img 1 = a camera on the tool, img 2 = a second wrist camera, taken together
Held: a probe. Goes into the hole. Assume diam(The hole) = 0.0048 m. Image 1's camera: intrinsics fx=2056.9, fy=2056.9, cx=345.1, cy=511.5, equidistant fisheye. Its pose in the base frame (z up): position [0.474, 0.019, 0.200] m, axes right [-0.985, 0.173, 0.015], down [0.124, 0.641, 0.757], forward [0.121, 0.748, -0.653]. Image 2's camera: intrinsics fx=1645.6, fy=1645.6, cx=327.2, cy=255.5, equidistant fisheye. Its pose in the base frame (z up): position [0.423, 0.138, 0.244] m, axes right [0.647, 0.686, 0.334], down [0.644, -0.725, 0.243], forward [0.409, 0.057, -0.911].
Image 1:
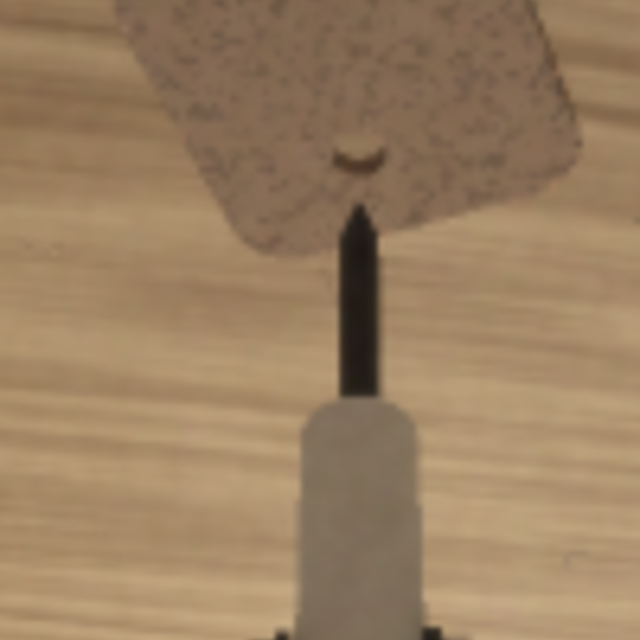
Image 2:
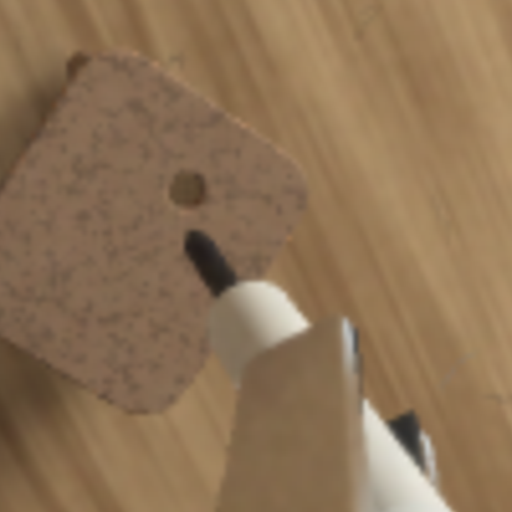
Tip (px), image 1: (358, 203)
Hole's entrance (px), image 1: (359, 153)
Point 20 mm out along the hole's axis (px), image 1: (364, 295)
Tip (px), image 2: (189, 232)
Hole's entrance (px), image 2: (187, 192)
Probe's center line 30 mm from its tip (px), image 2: (246, 317)
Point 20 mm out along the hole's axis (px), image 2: (231, 227)
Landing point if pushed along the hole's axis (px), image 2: (166, 211)
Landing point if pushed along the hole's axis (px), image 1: (356, 124)
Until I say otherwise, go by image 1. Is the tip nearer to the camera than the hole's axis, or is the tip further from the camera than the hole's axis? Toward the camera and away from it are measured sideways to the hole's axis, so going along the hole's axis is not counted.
Nearer
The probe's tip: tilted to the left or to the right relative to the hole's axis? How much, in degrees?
Right, 1°
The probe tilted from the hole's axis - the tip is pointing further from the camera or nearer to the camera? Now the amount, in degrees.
Further, 5°
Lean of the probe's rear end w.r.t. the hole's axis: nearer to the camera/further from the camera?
Nearer
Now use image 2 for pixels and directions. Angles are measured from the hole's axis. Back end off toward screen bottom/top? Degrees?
Toward screen bottom, 4°
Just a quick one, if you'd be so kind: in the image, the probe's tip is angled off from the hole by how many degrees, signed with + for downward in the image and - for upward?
-4°
